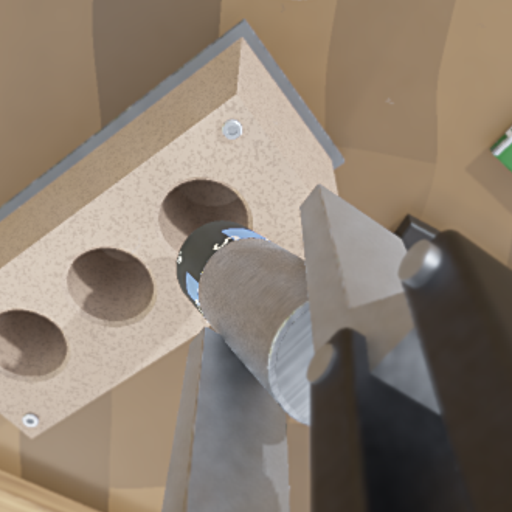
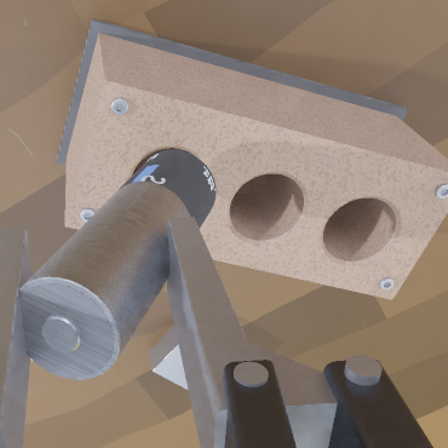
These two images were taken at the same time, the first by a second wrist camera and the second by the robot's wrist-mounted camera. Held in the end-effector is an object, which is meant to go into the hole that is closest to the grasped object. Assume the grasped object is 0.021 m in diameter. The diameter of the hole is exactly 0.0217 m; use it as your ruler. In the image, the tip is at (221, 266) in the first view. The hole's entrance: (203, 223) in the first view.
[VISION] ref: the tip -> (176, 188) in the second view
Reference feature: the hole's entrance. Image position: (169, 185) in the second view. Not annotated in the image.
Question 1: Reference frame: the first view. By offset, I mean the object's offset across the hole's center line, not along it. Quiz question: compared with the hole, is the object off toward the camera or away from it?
Away from it
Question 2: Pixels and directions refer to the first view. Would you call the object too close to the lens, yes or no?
No
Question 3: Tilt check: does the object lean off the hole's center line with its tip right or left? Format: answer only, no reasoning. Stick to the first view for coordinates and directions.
left
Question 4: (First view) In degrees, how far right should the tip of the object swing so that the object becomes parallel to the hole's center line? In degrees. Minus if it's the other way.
+14
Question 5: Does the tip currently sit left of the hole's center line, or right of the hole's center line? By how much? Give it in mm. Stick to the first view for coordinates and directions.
right, 5.3 mm
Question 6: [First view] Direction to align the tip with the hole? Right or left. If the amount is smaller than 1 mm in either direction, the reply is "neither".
left
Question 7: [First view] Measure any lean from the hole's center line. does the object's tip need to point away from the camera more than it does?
no
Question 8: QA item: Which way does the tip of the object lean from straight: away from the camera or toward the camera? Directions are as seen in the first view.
The tip leans 20° away from the camera.
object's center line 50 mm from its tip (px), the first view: (293, 325)
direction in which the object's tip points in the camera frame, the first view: [-0.33, -0.27, 0.91]
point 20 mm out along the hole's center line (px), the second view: (178, 219)
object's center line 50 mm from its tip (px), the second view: (105, 278)
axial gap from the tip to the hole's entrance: 14.7 mm
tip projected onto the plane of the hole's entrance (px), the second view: (169, 165)
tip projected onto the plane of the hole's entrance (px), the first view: (224, 236)
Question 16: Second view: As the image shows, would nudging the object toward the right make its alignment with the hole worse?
Yes
